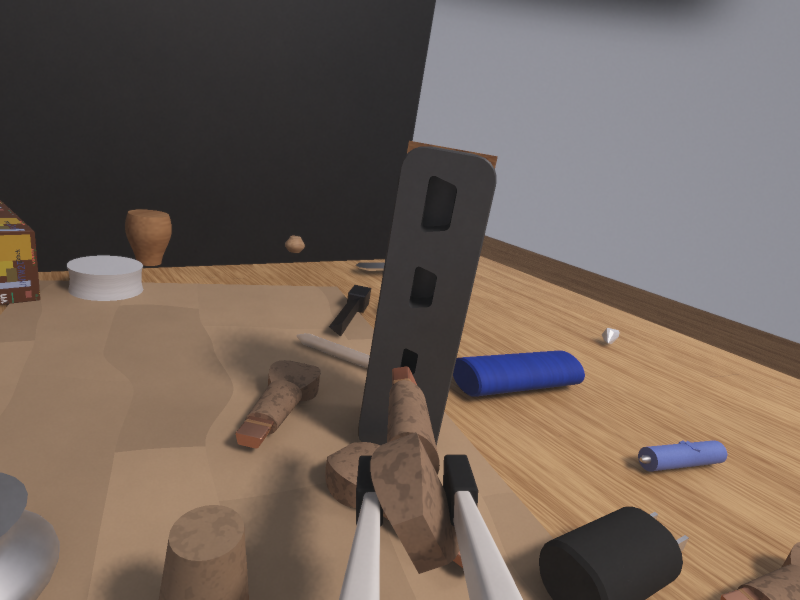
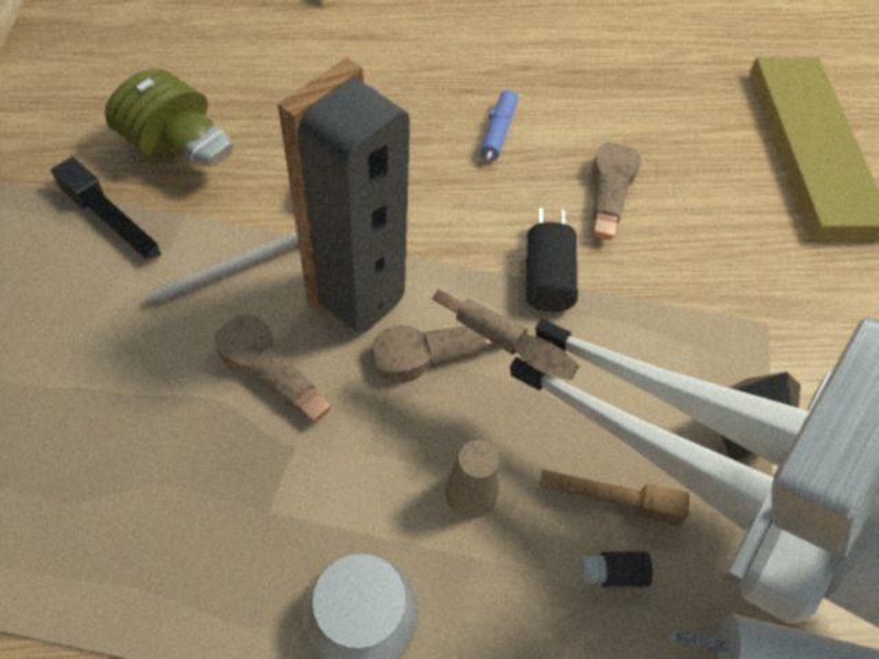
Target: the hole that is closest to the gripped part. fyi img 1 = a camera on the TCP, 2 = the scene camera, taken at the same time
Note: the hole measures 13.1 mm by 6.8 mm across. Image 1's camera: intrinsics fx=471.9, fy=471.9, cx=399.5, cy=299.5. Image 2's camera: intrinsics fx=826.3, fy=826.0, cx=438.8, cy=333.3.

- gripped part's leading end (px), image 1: (405, 379)
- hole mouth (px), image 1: (408, 362)
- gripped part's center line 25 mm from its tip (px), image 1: (409, 419)
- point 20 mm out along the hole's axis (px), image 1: (404, 384)
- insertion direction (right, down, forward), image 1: [0.11, -0.31, 0.95]
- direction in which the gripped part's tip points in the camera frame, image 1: [-0.03, -0.34, 0.94]
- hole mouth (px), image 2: (379, 266)
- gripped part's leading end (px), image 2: (437, 295)
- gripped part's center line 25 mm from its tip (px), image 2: (483, 321)
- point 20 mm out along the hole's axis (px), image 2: (410, 289)
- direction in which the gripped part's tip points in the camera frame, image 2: [-0.84, -0.49, 0.24]
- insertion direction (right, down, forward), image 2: [-0.75, -0.58, 0.32]
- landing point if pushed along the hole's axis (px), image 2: (379, 251)
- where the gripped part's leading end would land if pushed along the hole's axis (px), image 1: (413, 339)
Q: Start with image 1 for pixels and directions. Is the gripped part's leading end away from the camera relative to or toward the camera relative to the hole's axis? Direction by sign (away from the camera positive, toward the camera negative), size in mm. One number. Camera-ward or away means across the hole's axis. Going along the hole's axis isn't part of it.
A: -11.2
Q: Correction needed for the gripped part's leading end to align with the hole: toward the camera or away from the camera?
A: away
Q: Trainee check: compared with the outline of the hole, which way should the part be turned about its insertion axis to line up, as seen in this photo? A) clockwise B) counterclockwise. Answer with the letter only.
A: A
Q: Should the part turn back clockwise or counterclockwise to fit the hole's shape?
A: clockwise
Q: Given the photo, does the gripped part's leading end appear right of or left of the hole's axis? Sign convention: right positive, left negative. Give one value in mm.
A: 0.1
